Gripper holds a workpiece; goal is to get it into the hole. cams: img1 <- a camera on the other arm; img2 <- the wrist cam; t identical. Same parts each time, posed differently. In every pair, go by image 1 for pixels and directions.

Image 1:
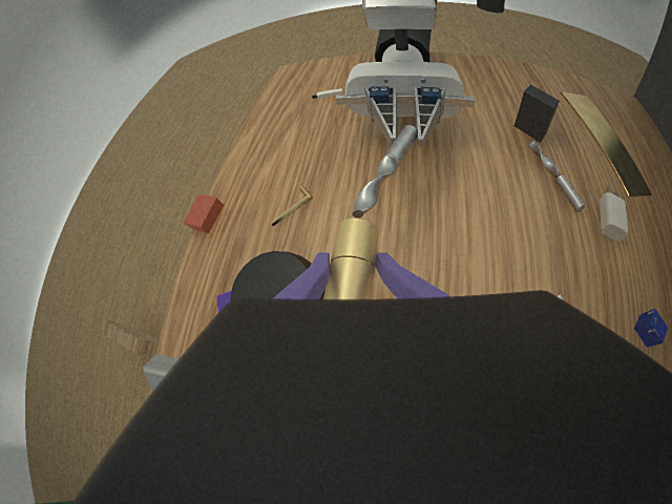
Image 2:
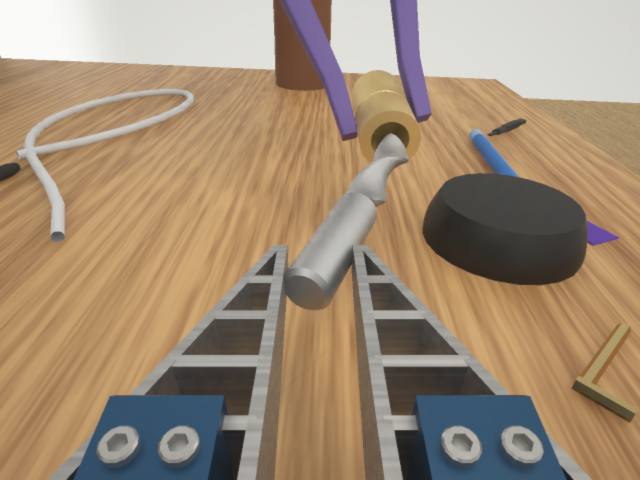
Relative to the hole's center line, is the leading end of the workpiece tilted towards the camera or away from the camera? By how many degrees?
6 deg away
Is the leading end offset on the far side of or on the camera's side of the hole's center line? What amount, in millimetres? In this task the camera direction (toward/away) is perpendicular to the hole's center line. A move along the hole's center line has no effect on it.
1.4 mm to the camera's side

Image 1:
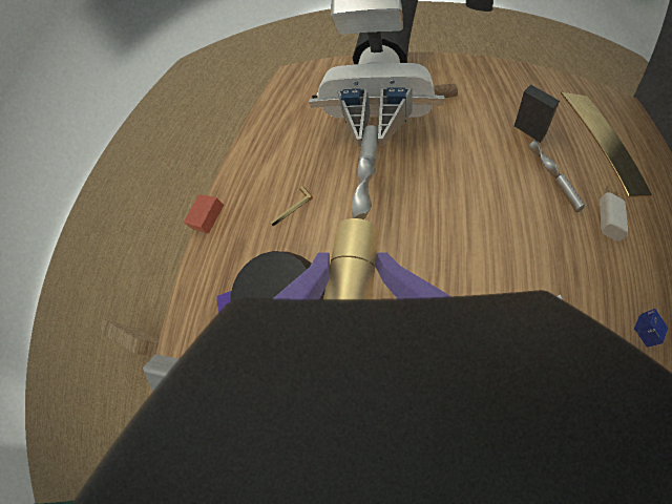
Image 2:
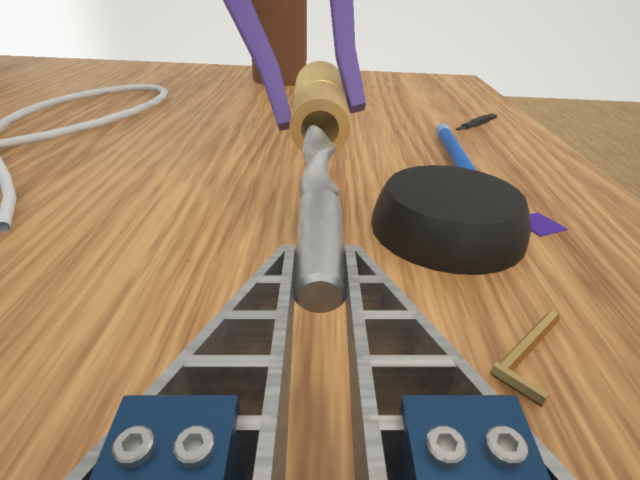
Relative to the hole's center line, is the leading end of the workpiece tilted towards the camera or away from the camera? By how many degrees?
0 deg
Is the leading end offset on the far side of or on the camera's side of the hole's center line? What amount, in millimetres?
0.0 mm

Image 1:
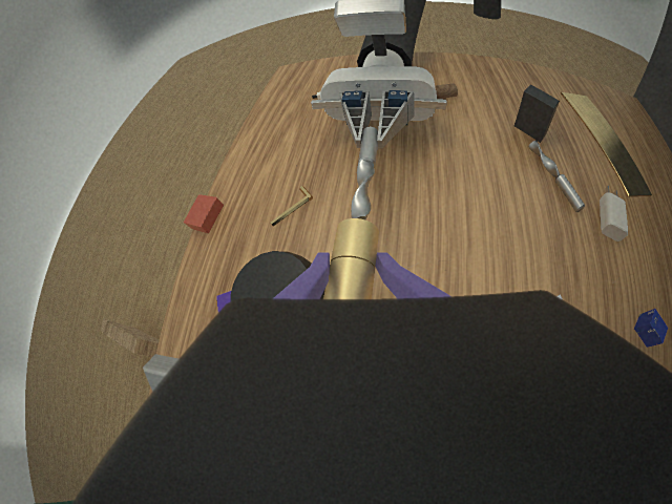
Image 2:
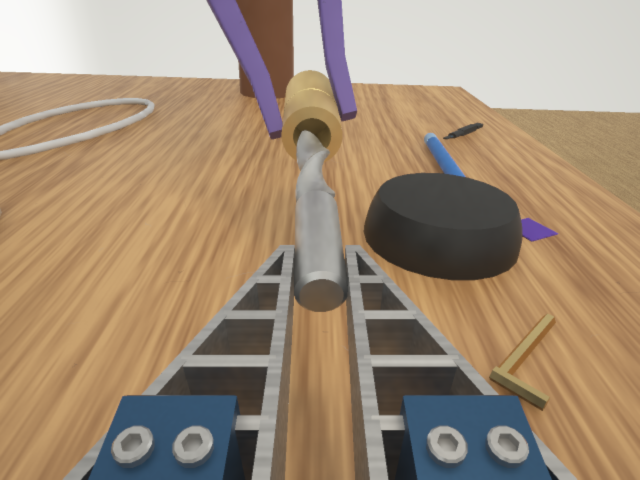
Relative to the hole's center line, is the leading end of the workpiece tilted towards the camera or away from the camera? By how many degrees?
0 deg
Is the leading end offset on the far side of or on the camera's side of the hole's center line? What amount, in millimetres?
0.0 mm
